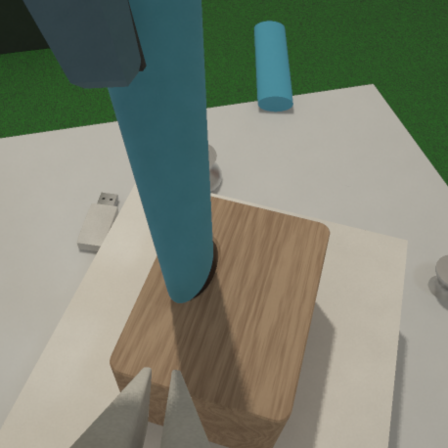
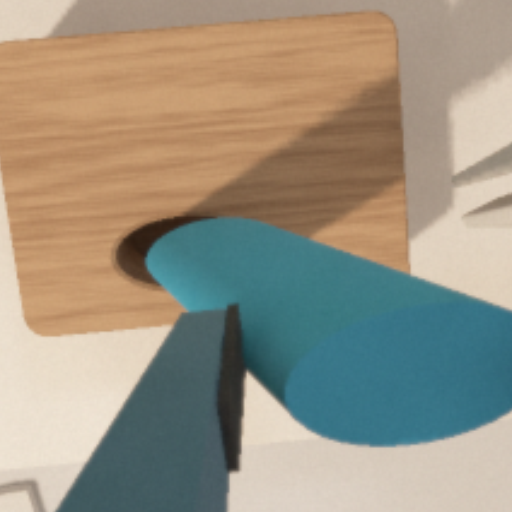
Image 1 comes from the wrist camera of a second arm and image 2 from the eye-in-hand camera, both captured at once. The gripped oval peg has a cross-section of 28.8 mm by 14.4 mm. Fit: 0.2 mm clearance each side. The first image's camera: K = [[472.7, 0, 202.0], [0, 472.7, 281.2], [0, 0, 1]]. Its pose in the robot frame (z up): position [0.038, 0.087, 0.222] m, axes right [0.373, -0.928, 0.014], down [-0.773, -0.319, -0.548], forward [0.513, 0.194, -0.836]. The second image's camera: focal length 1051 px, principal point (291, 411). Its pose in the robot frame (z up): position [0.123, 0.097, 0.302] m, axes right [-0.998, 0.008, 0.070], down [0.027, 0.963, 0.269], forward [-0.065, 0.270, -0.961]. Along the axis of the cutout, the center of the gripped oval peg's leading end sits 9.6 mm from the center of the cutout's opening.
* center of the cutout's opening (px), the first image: (195, 265)
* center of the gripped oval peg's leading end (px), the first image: (190, 264)
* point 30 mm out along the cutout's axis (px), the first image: (196, 210)
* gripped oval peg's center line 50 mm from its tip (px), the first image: (176, 177)
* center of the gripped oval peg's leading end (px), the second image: (217, 254)
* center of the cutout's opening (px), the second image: (185, 252)
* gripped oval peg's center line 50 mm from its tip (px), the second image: (276, 288)
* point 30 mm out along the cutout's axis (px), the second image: (180, 272)
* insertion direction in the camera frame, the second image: [-0.07, -0.27, 0.96]
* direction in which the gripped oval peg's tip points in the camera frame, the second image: [-0.25, -0.25, 0.94]
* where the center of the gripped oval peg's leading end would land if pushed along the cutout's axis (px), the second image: (217, 248)
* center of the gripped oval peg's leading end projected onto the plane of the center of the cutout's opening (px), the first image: (190, 280)
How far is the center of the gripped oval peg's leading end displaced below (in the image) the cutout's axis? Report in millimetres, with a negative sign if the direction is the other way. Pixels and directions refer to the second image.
-1
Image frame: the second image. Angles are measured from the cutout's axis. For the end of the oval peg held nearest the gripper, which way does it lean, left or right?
right
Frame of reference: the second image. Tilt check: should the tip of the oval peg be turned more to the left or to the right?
right
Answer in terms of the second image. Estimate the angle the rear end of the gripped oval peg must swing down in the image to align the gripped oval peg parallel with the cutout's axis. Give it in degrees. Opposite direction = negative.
1
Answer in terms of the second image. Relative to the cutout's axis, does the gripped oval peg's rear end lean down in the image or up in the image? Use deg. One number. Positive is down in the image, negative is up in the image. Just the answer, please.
-1
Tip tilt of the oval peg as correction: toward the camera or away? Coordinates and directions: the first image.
As correction, the tip should be tilted 10° toward the camera.
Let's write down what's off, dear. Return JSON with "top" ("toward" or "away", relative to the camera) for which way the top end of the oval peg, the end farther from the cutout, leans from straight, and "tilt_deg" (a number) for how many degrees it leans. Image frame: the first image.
{"top": "toward", "tilt_deg": 10}
